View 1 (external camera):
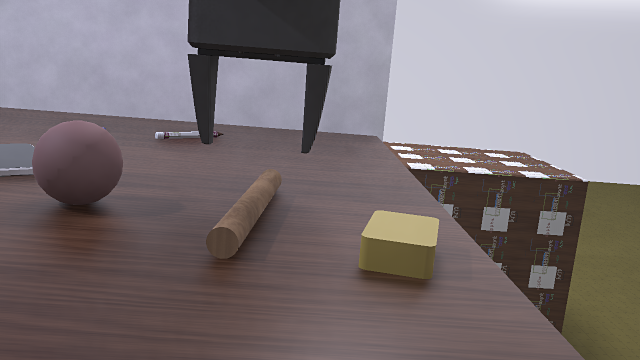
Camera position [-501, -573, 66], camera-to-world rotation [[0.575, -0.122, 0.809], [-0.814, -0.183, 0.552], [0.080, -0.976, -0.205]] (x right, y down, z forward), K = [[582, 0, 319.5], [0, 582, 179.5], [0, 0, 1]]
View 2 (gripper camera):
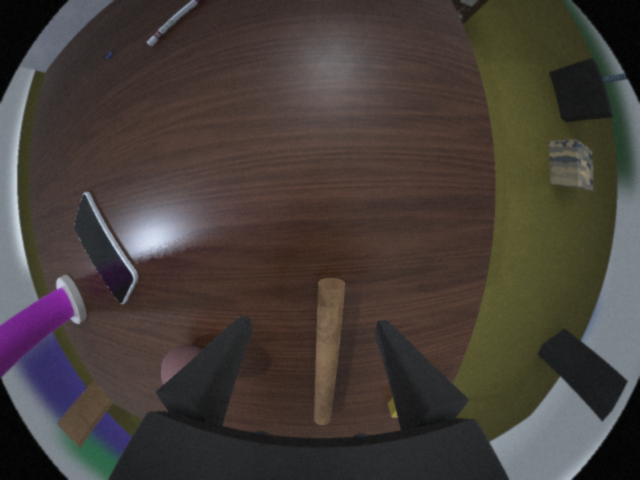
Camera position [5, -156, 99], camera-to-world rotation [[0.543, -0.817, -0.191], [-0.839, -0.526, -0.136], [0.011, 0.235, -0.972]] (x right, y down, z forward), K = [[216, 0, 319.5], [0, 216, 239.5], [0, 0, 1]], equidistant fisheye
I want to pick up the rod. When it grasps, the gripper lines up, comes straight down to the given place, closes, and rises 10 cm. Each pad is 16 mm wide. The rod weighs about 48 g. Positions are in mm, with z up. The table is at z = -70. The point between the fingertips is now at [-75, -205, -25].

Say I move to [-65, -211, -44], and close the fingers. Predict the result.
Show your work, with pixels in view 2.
Open fingertips: [270, 306] and [384, 308]
Their height above the table: 26 mm
Way in: clear.
Between the pads: nothing. They close 4 mm short of it.
Answer: The fingers miss it, and close on air.
